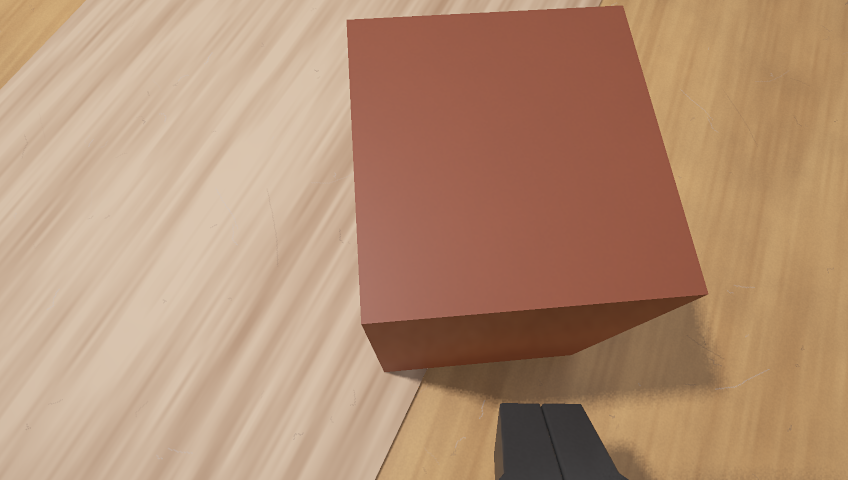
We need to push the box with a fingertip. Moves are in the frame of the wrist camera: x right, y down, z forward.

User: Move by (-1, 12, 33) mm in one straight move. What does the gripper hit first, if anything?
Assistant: Nothing

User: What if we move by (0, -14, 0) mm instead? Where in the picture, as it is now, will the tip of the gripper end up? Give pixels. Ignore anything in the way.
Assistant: (536, 373)

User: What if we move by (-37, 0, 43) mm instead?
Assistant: (393, 380)

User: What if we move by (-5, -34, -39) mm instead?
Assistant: (560, 314)

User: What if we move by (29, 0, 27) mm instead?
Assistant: (614, 396)

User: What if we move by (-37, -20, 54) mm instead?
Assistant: (395, 314)

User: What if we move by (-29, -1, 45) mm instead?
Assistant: (418, 375)
